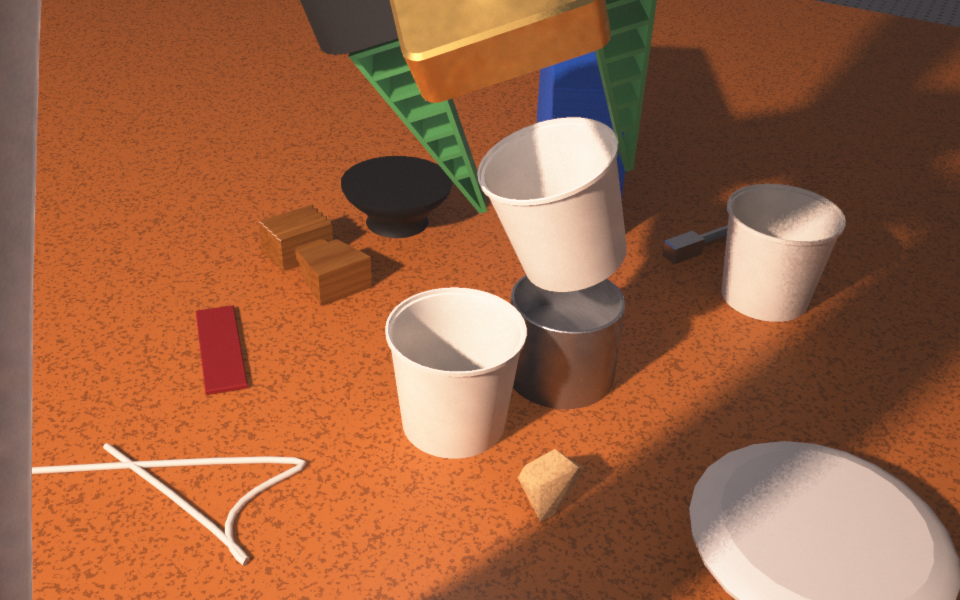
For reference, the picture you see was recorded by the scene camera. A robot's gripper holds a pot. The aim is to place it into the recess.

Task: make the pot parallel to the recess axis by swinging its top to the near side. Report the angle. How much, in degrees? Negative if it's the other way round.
-7
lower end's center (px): (575, 257)
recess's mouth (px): (568, 297)
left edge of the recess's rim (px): (514, 292)
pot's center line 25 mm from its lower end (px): (562, 214)
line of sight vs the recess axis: 55 degrees
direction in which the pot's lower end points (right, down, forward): [0.28, 0.74, 0.62]
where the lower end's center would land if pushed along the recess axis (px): (570, 297)
